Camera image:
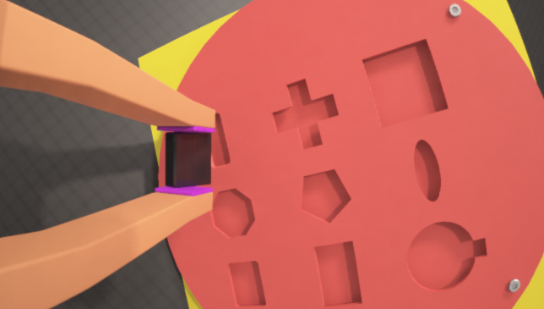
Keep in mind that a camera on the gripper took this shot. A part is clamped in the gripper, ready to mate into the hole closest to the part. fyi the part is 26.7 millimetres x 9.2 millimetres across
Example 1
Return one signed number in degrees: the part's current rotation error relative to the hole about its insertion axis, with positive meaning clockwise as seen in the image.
15
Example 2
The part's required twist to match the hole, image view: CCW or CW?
CCW
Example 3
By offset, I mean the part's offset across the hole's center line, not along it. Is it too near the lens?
Yes
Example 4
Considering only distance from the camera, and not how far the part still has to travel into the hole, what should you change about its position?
Move it farther from the camera
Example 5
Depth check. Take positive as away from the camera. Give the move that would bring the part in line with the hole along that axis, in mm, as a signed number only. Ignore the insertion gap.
+2.9
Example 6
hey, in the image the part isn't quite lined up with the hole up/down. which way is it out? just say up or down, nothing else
down
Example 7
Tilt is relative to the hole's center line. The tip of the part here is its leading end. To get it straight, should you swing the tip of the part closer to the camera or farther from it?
farther
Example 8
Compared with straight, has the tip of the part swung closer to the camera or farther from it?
closer
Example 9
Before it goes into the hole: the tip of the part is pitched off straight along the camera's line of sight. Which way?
Toward the lens
